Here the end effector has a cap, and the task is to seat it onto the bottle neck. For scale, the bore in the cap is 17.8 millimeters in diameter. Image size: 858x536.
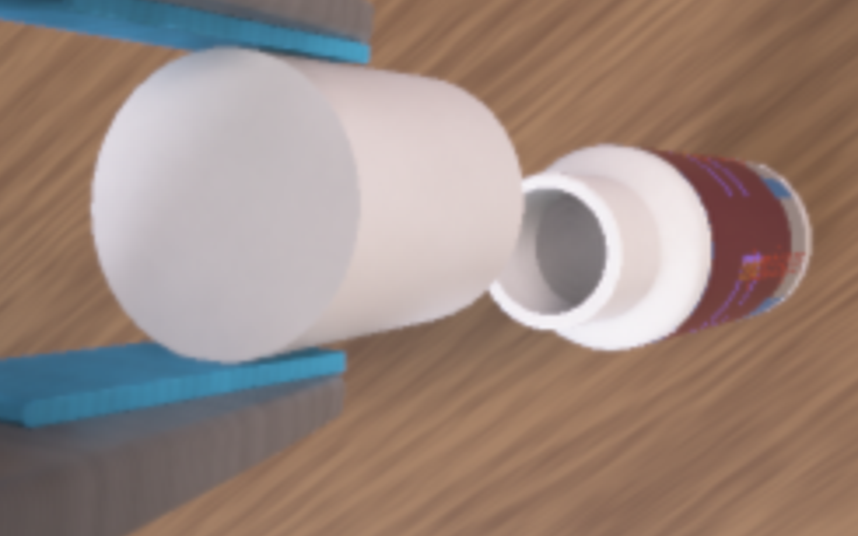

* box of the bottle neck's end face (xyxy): [477, 173, 620, 329]
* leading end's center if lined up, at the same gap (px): (401, 261)

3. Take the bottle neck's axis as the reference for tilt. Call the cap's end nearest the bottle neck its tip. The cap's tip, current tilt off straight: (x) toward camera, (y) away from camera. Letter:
y

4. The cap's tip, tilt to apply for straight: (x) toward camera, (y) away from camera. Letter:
x
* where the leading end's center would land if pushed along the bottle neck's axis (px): (554, 199)
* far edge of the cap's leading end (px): (303, 202)
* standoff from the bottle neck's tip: 33.7 mm
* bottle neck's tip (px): (547, 251)

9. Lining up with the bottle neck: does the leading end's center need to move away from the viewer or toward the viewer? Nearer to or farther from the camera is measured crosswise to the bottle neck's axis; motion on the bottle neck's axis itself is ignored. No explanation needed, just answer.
away

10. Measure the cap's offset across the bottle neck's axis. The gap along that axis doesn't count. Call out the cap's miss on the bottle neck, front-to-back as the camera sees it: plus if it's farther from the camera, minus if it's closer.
-1.1 mm

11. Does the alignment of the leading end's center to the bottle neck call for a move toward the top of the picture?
no

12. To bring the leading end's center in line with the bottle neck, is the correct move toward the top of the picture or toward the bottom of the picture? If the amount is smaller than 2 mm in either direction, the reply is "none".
down
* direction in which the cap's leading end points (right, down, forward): [0.39, 0.10, 0.92]
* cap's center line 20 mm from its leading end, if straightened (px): (287, 196)
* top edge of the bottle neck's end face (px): (544, 173)
